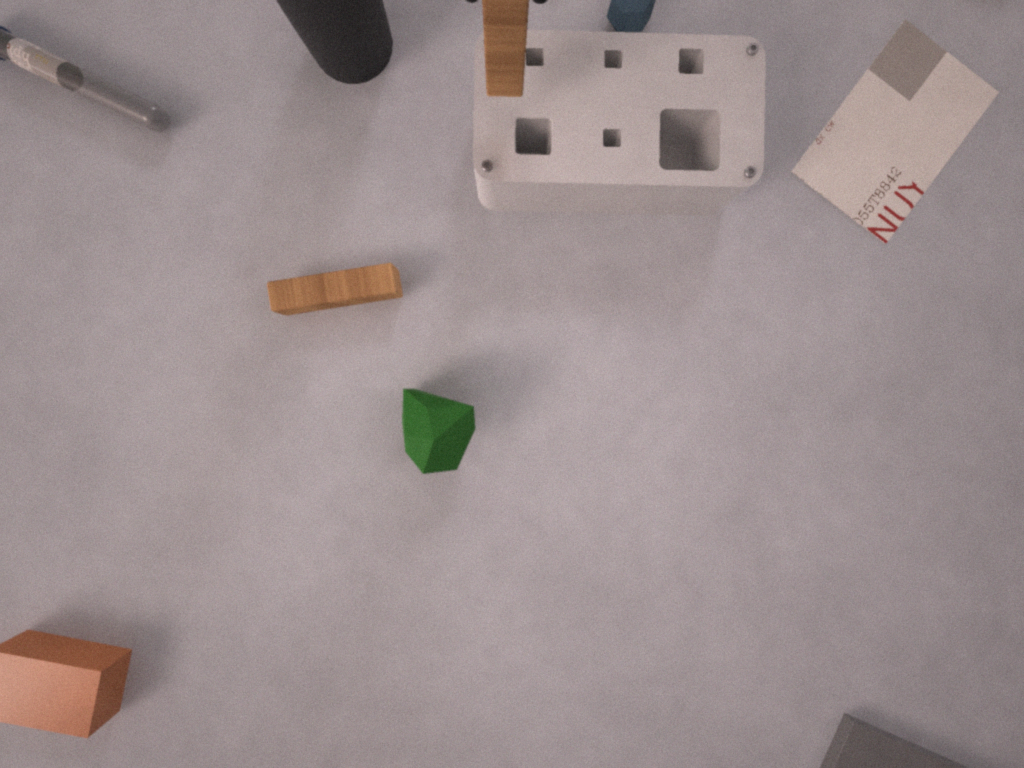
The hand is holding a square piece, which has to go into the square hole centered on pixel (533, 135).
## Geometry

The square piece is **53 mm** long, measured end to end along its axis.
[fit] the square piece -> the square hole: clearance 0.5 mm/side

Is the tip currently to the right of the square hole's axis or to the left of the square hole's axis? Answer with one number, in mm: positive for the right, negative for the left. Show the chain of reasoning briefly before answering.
Tip at (504, 80), square hole at (533, 135)
Gap along the axis ≈ 12.7 mm
Pushed straight in, it lands at (504, 103)
Its miss has a component of 30.7 px to the left
Scale that way ≈ 2.62 px/mm
Offset = 30.7 / 2.62 = 11.7 mm
=> -11.7
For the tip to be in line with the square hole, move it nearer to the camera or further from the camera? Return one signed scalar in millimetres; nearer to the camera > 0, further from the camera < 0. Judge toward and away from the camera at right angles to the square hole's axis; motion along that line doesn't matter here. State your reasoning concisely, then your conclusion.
Tip at (504, 80), square hole at (533, 135)
Gap along the axis ≈ 12.7 mm
Pushed straight in, it lands at (504, 103)
Its miss has a component of 30.6 px further from the camera
Scale that way ≈ 2.63 px/mm
Offset = 30.6 / 2.63 = 11.6 mm
=> +11.6
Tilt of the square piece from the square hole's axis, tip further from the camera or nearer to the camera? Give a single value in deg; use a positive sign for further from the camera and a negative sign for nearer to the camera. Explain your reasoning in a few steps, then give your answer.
If it were straight, the square piece would be seen about 34° from end-on
It's seen about 38° from end-on
Its top leans 38 - 34 = 4° further from the camera, so its tip points nearer to the camera
=> -4
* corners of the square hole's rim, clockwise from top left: (515, 117), (551, 118), (551, 154), (515, 153)
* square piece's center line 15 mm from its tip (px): (505, 45)
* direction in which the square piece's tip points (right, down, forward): [-0.02, 0.07, 1.00]
